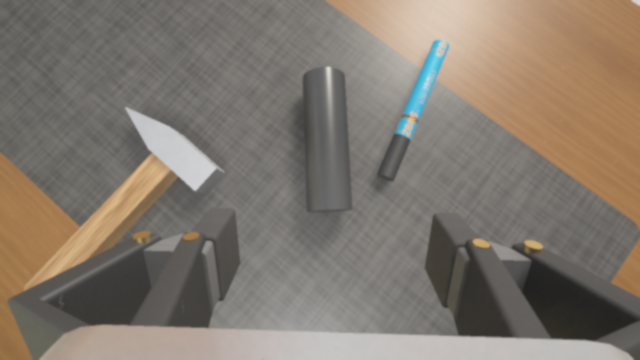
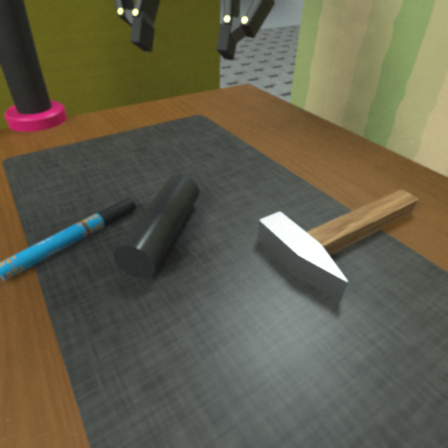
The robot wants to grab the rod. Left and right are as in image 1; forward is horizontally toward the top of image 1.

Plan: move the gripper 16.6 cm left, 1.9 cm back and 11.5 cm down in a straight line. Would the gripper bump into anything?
No
